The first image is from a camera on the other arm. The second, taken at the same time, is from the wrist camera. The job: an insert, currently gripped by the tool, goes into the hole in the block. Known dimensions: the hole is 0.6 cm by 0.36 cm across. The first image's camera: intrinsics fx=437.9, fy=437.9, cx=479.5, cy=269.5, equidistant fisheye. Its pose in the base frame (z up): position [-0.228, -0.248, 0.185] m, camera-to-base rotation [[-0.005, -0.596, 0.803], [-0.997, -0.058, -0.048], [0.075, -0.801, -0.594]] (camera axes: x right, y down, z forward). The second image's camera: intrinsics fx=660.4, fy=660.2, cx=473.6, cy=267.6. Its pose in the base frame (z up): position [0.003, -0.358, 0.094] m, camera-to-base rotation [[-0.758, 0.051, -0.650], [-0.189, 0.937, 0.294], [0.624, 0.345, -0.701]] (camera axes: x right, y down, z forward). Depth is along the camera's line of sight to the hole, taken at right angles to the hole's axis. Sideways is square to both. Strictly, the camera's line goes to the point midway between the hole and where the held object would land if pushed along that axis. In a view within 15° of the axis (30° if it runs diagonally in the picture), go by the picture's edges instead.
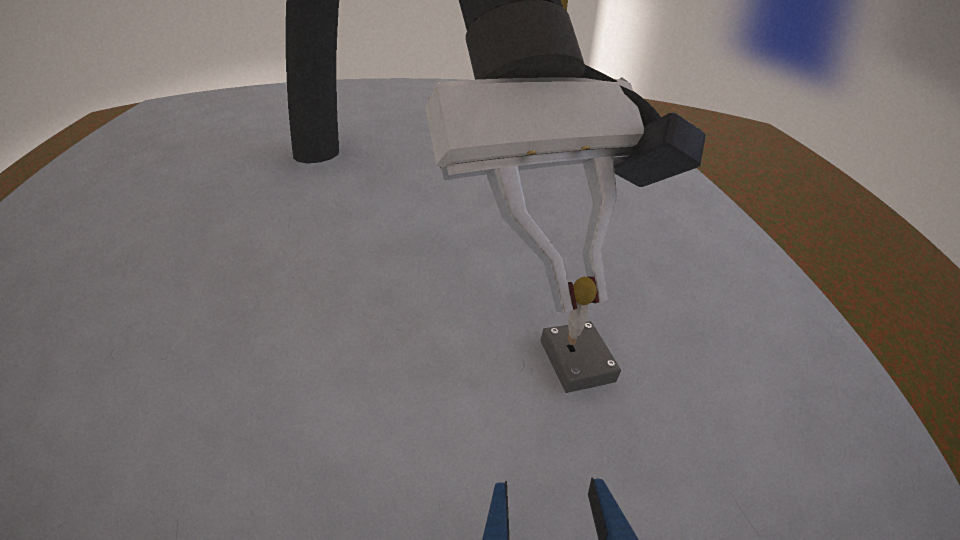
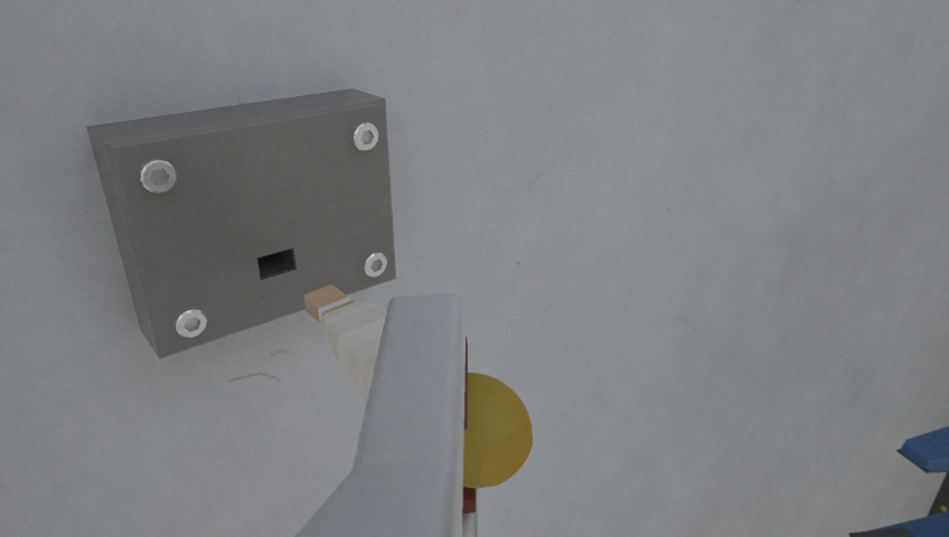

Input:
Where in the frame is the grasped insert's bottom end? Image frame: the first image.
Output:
[571, 341]
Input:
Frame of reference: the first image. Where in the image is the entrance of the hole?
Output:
[571, 348]
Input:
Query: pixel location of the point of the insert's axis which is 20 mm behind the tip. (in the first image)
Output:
[577, 318]
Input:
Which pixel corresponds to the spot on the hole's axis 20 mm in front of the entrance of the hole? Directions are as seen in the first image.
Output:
[578, 325]
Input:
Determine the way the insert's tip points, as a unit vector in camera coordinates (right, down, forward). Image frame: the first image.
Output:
[-0.04, 0.79, 0.61]
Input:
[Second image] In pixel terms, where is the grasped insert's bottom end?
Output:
[317, 296]
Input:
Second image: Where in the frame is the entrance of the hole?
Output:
[277, 263]
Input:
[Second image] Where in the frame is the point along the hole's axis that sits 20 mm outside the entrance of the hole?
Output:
[332, 309]
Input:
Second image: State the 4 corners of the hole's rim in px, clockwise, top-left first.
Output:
[258, 259], [292, 249], [294, 268], [261, 278]
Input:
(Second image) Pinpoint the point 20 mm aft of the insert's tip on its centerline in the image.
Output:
[383, 352]
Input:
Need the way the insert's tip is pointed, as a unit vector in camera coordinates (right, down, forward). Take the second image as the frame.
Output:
[-0.63, -0.38, 0.67]
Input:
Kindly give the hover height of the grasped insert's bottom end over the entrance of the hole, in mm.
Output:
9
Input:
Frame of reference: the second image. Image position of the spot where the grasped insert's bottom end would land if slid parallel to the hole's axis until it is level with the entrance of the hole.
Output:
[294, 277]
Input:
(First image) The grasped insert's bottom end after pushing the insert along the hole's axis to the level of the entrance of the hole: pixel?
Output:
[568, 352]
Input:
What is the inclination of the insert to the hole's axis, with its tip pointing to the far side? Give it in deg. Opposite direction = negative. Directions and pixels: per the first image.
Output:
2
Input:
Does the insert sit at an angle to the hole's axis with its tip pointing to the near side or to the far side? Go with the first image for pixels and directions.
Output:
far side
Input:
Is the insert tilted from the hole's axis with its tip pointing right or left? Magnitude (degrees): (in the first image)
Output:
1° right
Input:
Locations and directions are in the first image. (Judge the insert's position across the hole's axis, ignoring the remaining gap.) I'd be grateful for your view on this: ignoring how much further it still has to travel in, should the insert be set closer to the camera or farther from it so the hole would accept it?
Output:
farther
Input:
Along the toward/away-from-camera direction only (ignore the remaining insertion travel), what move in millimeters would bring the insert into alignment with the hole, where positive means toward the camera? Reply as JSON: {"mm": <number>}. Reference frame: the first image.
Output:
{"mm": -4}
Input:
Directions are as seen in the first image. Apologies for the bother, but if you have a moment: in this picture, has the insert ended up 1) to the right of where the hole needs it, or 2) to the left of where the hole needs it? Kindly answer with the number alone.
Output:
2
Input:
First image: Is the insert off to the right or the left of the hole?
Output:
It's off to the left.
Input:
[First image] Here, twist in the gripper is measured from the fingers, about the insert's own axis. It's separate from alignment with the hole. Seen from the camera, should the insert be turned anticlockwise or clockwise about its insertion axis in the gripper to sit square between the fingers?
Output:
Anticlockwise
